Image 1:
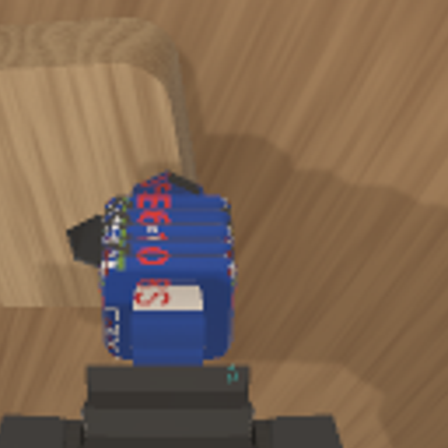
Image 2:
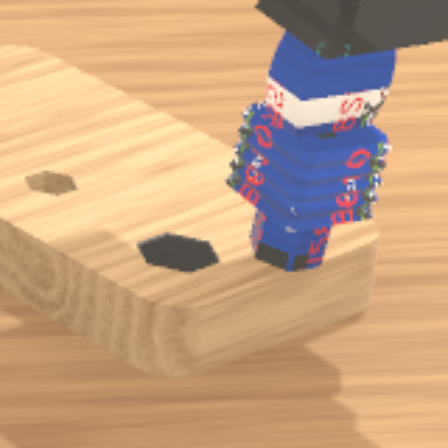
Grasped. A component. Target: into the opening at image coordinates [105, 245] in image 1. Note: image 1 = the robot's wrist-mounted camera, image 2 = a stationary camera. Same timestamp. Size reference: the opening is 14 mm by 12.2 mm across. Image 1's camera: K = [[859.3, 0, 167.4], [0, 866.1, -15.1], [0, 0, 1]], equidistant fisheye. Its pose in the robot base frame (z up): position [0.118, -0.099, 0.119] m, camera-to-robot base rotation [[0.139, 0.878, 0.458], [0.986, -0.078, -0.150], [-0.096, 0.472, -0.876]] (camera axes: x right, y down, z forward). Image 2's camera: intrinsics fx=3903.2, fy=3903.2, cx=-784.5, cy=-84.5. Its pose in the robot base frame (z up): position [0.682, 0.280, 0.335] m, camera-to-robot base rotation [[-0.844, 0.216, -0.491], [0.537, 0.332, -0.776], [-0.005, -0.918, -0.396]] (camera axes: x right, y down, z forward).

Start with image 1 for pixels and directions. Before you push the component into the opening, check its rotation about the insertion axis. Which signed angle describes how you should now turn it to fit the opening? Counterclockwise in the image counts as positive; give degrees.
+7.8°
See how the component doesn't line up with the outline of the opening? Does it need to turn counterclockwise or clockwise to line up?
counterclockwise
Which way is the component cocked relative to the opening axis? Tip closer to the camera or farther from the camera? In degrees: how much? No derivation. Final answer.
Farther, 4.8°
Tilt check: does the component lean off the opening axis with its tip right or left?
Left
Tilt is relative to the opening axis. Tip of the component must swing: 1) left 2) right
2
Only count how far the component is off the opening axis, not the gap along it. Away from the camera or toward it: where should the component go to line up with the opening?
Away from it
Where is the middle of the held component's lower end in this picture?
(167, 201)
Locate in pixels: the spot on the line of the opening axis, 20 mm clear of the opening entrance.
(86, 333)
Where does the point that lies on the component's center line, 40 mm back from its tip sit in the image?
(167, 395)
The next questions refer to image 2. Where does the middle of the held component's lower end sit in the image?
(284, 253)
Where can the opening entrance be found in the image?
(178, 252)
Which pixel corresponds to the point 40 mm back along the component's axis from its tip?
(337, 49)
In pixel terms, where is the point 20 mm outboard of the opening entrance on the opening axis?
(188, 149)
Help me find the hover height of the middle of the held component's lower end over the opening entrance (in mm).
2.2 mm
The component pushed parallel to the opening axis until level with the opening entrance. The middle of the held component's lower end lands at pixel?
(283, 264)
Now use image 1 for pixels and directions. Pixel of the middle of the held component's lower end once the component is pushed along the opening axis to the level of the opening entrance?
(169, 191)
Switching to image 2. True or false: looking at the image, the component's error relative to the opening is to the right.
True
